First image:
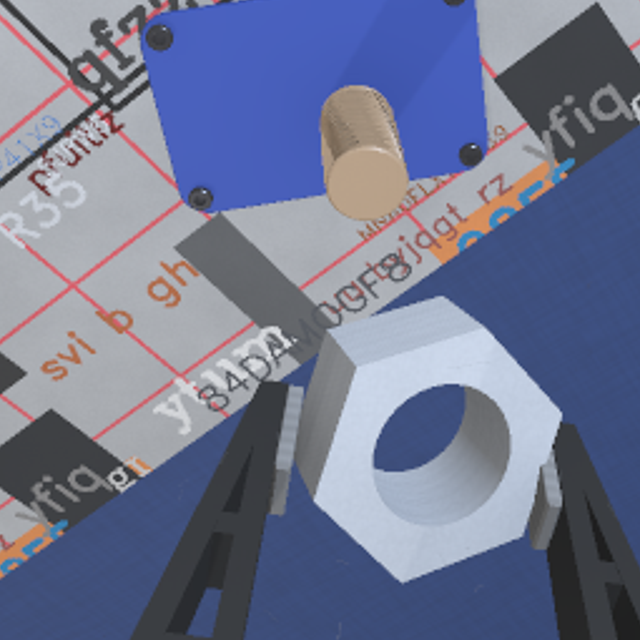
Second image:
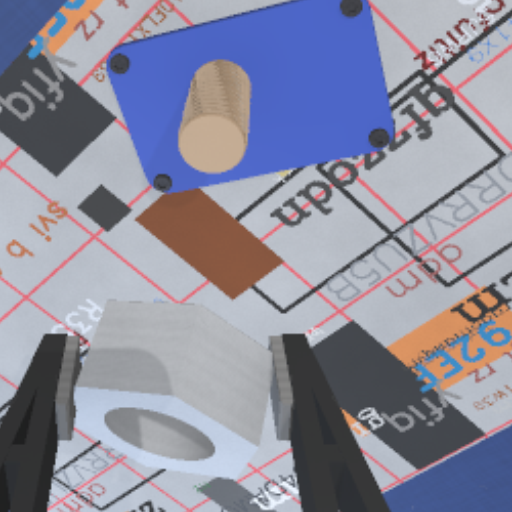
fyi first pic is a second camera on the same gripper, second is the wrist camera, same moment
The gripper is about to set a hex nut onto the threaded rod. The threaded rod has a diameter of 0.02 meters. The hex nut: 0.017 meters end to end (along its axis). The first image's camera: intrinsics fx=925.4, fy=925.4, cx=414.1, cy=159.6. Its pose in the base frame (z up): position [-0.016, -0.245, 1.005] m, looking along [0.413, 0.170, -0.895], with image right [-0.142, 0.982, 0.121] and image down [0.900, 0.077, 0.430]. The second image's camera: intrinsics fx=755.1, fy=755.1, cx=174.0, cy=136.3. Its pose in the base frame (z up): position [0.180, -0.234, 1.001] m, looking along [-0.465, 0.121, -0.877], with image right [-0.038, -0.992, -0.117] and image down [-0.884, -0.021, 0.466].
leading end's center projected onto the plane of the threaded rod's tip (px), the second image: (213, 149)
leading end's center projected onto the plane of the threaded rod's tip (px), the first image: (366, 179)
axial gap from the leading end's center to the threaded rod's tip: 79 mm
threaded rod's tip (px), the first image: (367, 185)
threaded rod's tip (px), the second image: (211, 144)
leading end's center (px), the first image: (404, 409)
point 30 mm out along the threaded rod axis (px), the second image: (202, 202)
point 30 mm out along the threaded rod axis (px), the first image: (378, 253)
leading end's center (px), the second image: (183, 348)
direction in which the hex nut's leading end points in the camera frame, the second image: [0.26, -0.72, 0.65]
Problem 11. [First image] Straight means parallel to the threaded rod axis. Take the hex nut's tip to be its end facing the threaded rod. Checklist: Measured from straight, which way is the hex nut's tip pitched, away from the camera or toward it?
The tip is pitched 16° away from the camera.
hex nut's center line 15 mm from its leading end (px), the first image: (438, 449)
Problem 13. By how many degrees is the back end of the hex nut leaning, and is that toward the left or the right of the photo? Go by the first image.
14°, toward the right.
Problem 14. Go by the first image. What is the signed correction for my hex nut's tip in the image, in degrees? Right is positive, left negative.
14°
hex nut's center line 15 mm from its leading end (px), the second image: (161, 424)
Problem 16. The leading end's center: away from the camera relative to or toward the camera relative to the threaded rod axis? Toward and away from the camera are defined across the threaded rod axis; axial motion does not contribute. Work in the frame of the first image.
toward
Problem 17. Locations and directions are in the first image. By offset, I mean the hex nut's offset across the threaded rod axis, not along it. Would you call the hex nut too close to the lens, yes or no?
Yes
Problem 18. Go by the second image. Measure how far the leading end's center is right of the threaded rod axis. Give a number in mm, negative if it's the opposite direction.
1
